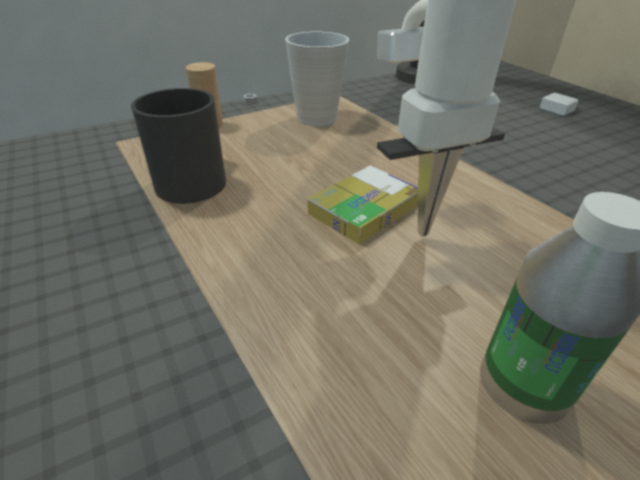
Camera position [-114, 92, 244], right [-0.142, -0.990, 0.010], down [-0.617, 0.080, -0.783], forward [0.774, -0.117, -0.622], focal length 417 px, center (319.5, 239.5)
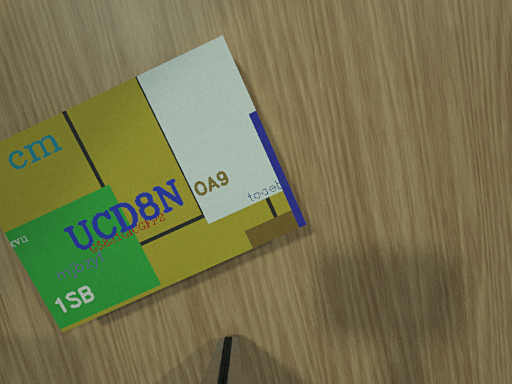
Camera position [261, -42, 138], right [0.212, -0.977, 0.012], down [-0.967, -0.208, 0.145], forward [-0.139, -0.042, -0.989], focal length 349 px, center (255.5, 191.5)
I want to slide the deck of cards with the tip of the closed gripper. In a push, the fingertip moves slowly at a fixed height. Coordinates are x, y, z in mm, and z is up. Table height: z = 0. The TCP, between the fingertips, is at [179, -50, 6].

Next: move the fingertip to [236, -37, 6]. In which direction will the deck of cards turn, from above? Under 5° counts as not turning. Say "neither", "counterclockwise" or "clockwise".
counterclockwise
